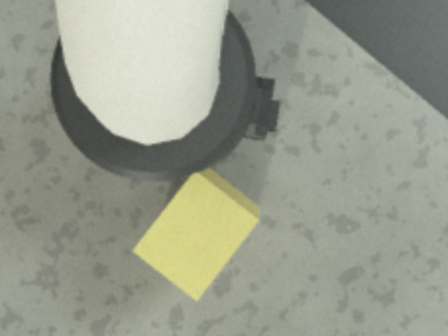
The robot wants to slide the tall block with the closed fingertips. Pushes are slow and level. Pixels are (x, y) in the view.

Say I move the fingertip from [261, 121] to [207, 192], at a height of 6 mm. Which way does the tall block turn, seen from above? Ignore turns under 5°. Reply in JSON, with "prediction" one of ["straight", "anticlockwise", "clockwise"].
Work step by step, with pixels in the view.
In the view, it goes mostly down.
The center of mass is at [203, 225]. Projected to the push's height, it's at [208, 219].
The push's line passes left of the center of mass.
Pushing down, left of the center of mass, turns it counterclockwise.
Answer: {"prediction": "anticlockwise"}
